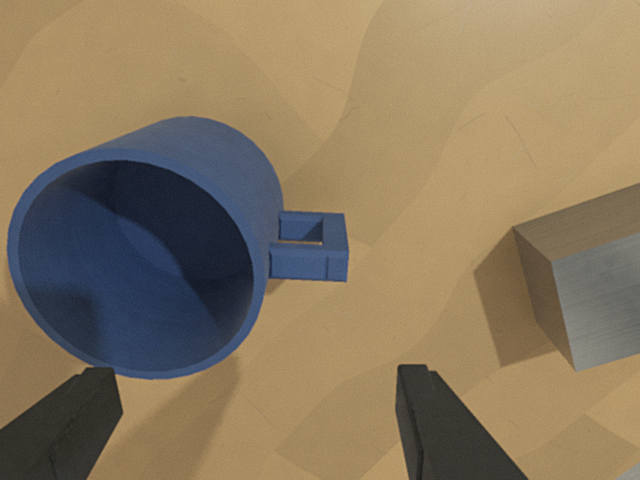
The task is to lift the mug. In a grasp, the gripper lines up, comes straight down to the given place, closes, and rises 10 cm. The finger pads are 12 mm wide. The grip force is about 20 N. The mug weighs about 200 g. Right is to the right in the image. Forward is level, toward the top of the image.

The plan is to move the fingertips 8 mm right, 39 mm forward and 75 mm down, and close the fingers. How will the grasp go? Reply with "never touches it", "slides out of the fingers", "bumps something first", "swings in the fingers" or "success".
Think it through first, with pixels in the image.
Open fingertips: (208, 165) and (393, 162)
Their height above the table: 44 mm
Way in: a finger hits the mug at (179, 167).
Answer: bumps something first

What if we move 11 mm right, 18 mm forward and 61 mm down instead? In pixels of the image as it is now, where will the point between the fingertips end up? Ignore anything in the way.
(307, 233)
